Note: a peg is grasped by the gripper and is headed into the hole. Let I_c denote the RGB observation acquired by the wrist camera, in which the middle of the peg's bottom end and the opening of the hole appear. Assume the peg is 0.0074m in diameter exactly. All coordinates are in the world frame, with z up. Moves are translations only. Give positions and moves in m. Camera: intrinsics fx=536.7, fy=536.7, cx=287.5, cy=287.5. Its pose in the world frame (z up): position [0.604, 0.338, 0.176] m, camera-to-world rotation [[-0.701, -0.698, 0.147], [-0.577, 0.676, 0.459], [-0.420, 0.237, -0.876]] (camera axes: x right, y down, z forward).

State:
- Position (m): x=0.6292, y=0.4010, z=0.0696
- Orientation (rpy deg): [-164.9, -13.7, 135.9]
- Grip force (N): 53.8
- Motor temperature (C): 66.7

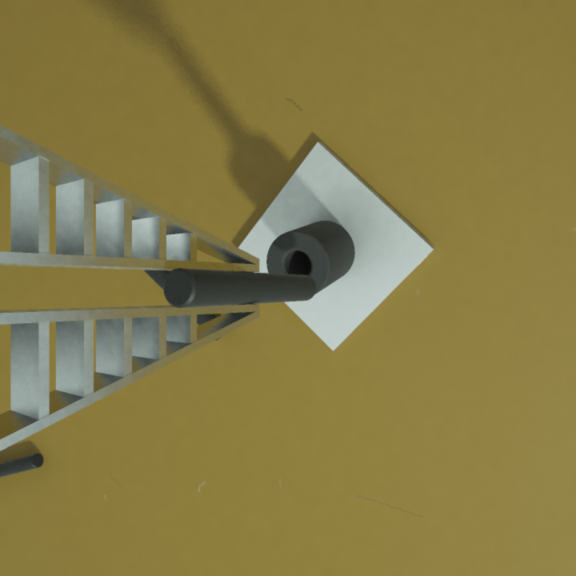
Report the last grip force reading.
53.8 N
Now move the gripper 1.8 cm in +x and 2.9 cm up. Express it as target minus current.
x=0.0180, y=0.0000, z=0.0290
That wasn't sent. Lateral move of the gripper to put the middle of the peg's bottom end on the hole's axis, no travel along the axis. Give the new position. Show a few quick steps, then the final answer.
Now at x=0.6292, y=0.4010, z=0.0696
Move by x=0.0080, y=0.0014, z=0.0000
x: 0.6292 + 0.0080 = 0.6372
y: 0.4010 + 0.0014 = 0.4024
z: 0.0696 + 0.0000 = 0.0696
Answer: x=0.6372, y=0.4024, z=0.0696
